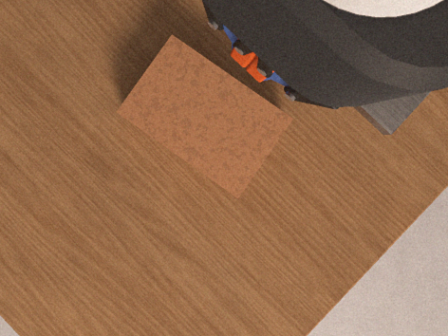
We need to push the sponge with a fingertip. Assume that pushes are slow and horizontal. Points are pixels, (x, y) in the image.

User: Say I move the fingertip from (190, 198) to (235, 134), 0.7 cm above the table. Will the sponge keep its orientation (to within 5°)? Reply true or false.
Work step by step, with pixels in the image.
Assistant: In the image, it goes mostly up.
The center of mass is at (203, 116).
The push's line passes right of the center of mass.
Pushing up, right of the center of mass, turns it counterclockwise.
Answer: false
